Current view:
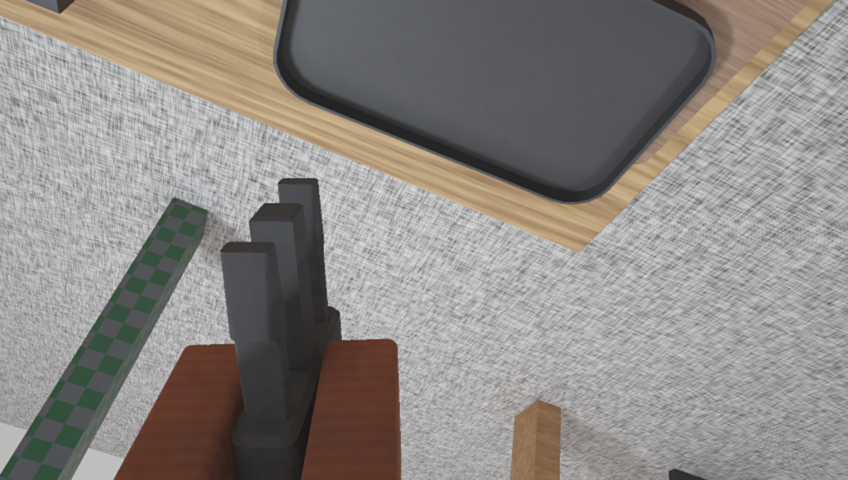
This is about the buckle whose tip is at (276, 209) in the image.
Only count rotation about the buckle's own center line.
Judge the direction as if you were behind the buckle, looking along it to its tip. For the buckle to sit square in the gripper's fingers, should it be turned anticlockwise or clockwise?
Clockwise
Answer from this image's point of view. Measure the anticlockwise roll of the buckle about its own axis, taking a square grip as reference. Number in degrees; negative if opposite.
-5
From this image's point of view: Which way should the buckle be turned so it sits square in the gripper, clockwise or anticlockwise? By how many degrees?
5 deg anticlockwise
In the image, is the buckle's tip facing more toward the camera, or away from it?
Toward
